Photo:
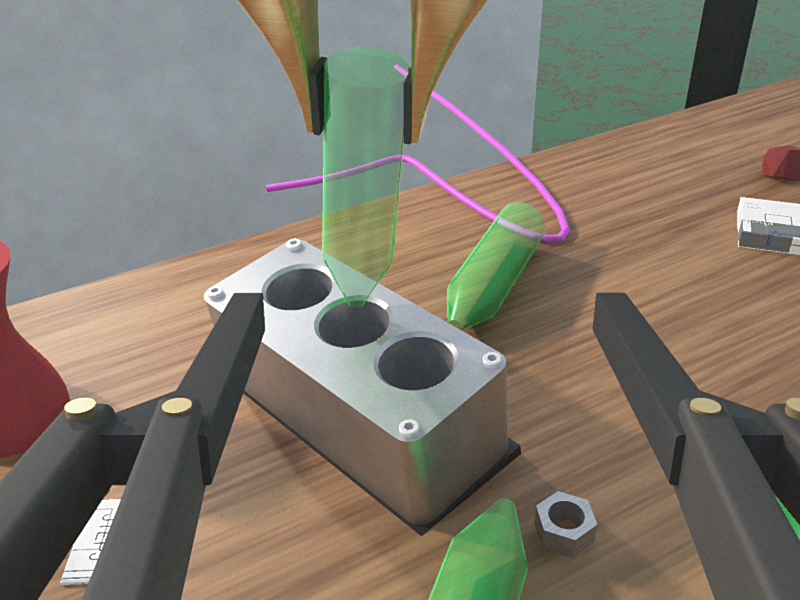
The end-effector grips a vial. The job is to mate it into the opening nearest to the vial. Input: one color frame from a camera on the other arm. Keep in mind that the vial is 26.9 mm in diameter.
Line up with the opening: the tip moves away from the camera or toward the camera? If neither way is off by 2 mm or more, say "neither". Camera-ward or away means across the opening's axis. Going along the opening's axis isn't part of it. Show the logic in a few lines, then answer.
Tip at (355, 301), opening at (353, 320)
Gap along the axis ≈ 4.2 mm
Pushed straight in, it lands at (357, 309)
Its miss has a component of 9.9 px away from the camera
Scale that way ≈ 1.62 px/mm
Offset = 9.9 / 1.62 = 6.1 mm
So: toward
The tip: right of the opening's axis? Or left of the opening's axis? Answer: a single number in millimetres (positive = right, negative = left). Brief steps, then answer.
Tip at (355, 301), opening at (353, 320)
Gap along the axis ≈ 4.2 mm
Pushed straight in, it lands at (357, 309)
Its miss has a component of 5.6 px right
Scale that way ≈ 2.52 px/mm
Offset = 5.6 / 2.52 = 2.2 mm
So: 2.2
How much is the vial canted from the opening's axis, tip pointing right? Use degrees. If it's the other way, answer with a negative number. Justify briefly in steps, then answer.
Tip at (355, 301)
50 mm back along its center line: (360, 199)
If it were straight, that would be at (337, 195)
The difference has a component of 22.6 px right
At about 2.8 px/mm, that's 22.6 / 2.8 = 8.1 mm
Its rear end leans asin(8.1 / 50) = 9° that way, so its tip points left
So: -9
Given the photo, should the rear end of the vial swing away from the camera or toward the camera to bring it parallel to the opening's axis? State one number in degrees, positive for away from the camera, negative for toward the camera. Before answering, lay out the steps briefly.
If it were straight, the vial would be seen about 51° from end-on
It's seen about 47° from end-on
Its rear end leans 51 - 47 = 4° toward the camera, so its tip points away from the camera
So: 4
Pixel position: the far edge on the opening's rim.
(349, 298)
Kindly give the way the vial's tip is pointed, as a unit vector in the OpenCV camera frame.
[-0.07, 0.74, 0.67]
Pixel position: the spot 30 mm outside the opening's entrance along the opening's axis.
(342, 260)
